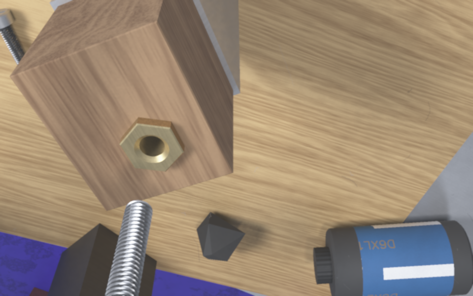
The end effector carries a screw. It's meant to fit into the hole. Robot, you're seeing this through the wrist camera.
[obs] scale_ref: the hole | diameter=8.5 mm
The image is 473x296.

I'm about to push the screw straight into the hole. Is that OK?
Yes. It's lined up and straight, so guide it straight in.
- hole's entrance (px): (151, 149)
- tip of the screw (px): (139, 209)
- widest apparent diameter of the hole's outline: 26 px
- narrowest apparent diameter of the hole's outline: 20 px
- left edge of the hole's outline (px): (138, 146)
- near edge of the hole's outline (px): (153, 138)
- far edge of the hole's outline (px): (149, 159)
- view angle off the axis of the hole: 38°
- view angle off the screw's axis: 44°
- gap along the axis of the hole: 29 mm
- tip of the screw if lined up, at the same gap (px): (139, 209)
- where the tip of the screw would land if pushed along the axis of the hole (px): (151, 149)
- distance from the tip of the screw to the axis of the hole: 0 mm
